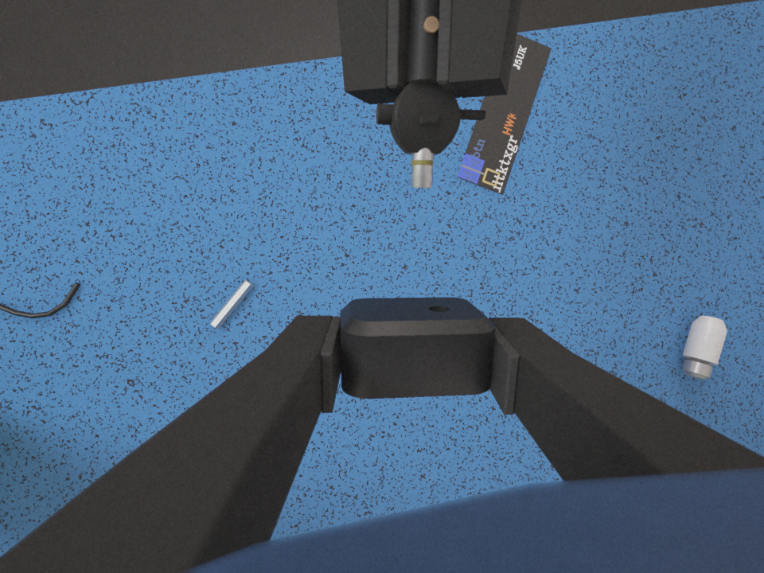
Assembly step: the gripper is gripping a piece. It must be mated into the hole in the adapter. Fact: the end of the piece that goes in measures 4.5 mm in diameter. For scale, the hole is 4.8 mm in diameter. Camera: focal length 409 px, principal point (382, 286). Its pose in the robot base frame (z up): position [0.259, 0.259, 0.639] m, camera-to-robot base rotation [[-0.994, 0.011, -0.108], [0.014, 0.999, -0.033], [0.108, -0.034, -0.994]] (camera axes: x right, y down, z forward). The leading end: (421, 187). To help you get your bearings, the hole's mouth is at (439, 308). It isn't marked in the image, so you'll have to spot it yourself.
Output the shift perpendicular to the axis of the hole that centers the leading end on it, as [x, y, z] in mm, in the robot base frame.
[-5.2, -0.2, -0.8]
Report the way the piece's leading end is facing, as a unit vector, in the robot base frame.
[0.00, 0.97, -0.26]
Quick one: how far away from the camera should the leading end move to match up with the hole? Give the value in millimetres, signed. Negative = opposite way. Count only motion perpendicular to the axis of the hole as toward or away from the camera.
2.0
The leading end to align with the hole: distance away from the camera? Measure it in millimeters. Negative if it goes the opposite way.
2.0
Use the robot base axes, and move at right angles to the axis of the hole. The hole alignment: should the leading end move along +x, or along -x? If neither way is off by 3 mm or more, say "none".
-x
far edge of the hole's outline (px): (438, 306)
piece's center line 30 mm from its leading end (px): (426, 28)
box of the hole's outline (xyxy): [428, 306, 449, 311]
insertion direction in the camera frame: [-0.01, 0.98, 0.22]
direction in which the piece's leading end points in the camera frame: [-0.01, 0.98, 0.22]
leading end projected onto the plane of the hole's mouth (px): (417, 310)
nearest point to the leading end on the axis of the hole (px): (444, 188)
